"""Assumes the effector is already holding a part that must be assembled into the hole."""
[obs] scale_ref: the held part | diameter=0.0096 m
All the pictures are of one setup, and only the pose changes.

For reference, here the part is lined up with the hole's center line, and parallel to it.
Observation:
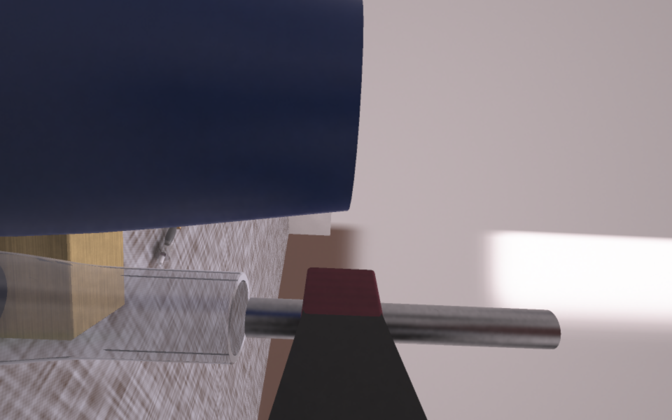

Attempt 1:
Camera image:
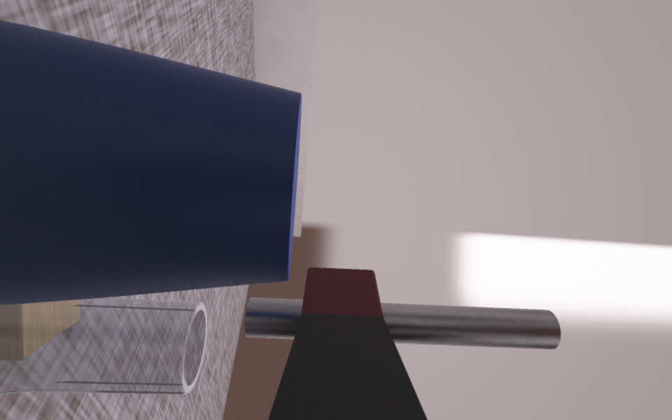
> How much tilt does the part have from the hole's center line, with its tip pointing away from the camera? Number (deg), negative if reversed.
5
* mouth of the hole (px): [195, 346]
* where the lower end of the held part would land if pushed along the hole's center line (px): [194, 314]
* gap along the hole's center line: 13.2 mm

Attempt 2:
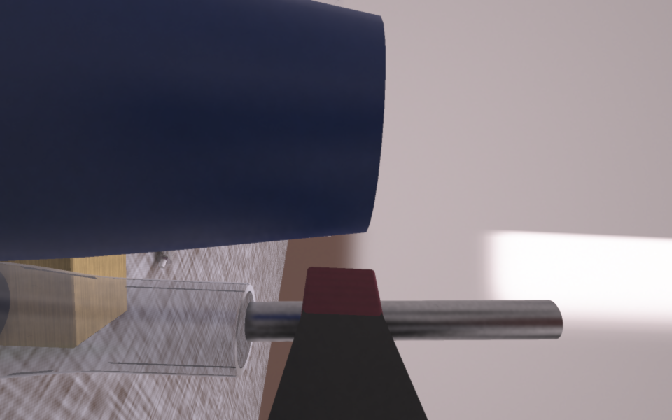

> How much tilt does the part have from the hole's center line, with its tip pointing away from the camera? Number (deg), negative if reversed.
2
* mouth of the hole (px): [246, 328]
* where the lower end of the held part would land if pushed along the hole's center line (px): [247, 321]
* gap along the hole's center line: 0.4 mm
